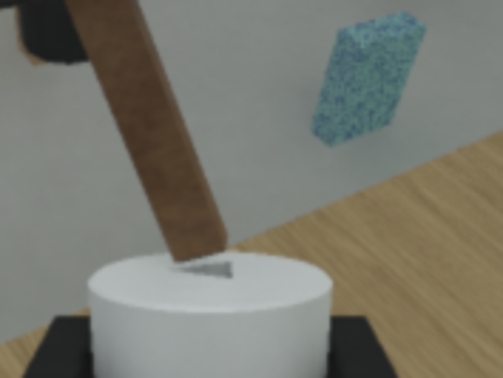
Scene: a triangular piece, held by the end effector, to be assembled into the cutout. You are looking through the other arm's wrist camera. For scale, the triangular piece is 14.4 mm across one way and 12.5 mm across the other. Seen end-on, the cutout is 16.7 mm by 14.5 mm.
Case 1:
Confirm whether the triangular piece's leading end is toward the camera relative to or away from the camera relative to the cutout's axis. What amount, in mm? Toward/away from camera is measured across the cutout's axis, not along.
Hard to tell from this view: somewhere between 1.0 mm away and 13.0 mm away. I'd look again from closer, or from another side.

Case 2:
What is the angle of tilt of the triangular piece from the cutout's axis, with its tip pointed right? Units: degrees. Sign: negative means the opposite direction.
22

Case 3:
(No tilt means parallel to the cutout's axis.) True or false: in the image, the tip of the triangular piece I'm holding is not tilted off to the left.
True

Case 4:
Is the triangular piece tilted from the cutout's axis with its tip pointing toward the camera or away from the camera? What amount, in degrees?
0 degrees
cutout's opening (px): (209, 269)
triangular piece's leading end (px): (210, 251)
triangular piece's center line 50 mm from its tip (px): (115, 11)
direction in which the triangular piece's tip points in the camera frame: [0.37, 0.87, 0.33]
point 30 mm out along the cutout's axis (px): (209, 120)
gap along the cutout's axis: 3.2 mm
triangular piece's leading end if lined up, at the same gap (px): (209, 254)
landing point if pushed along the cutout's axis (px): (210, 266)
